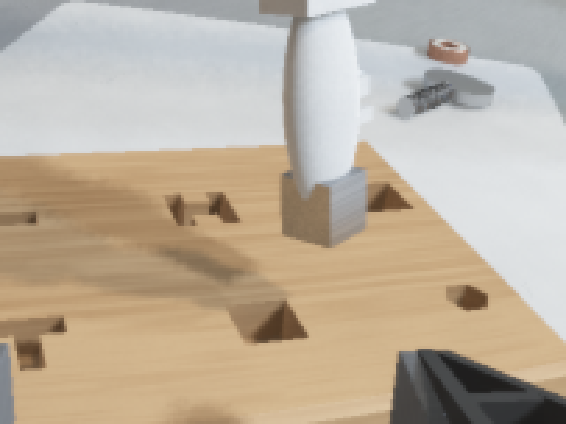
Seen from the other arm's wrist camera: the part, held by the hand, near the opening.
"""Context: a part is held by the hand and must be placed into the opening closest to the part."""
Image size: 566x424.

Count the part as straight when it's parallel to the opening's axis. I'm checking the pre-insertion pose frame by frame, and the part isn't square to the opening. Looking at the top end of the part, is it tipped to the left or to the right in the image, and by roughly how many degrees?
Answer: To the left, about 9°
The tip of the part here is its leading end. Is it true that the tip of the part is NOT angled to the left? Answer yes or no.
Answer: yes
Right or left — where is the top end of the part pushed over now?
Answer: It is pushed over to the left.
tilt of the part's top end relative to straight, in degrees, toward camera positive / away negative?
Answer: -6°
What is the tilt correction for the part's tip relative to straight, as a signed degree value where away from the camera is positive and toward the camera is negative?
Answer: +6°
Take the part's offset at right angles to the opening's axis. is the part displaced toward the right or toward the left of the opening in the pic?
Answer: toward the right
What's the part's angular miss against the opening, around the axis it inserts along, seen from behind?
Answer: 30 degrees counterclockwise
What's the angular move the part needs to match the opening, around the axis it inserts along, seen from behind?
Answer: 30 degrees clockwise
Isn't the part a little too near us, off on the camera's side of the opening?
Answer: No
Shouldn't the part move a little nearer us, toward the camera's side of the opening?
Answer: Yes
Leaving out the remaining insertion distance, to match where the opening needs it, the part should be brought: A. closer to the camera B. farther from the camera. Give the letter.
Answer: A
